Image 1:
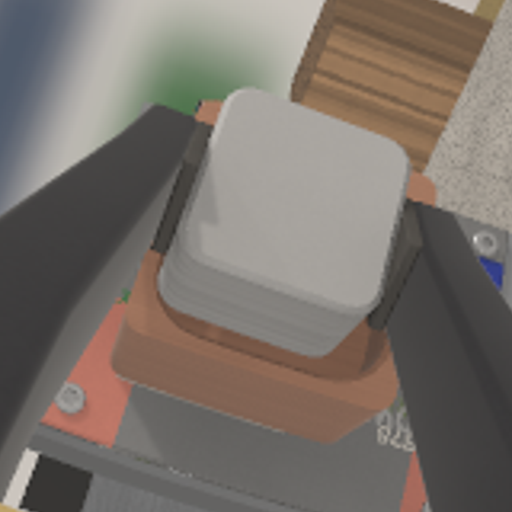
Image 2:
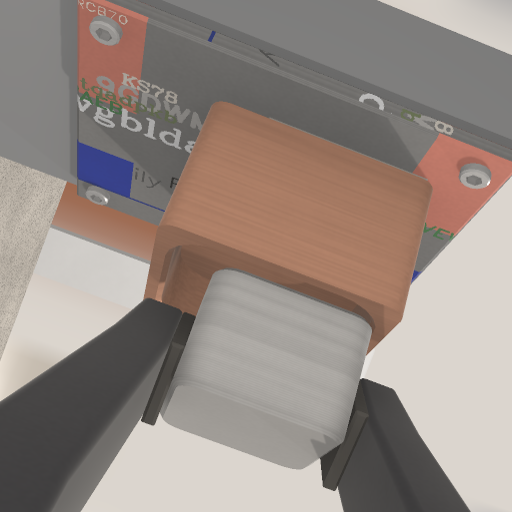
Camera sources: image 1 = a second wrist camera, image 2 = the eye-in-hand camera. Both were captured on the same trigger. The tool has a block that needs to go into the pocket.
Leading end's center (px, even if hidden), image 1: (266, 253)
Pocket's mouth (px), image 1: (292, 249)
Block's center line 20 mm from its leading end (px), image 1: (299, 199)
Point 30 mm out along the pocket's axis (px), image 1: (350, 163)
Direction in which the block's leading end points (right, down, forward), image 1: [-0.29, 0.56, 0.78]
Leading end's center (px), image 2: (280, 319)
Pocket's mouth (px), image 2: (258, 315)
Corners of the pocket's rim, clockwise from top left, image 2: (175, 236), (383, 314), (323, 378), (156, 316)
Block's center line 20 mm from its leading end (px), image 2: (247, 422)
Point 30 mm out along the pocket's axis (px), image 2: (204, 473)
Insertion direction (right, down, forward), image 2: [0.28, -0.82, 0.49]
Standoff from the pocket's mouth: 0.0002 m
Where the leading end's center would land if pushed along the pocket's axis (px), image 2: (280, 318)
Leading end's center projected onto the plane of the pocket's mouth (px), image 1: (265, 253)
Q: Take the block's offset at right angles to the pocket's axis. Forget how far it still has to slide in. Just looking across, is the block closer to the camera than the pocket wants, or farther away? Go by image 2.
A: closer
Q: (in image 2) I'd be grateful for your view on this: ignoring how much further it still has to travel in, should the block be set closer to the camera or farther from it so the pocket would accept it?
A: farther
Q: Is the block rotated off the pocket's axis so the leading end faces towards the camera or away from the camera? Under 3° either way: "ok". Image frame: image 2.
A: ok
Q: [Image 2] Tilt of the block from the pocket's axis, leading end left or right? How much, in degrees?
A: 0°
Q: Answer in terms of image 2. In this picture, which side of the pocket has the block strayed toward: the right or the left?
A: It has strayed toward the right.
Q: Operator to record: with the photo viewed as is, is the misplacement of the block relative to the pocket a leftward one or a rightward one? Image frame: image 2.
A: Rightward
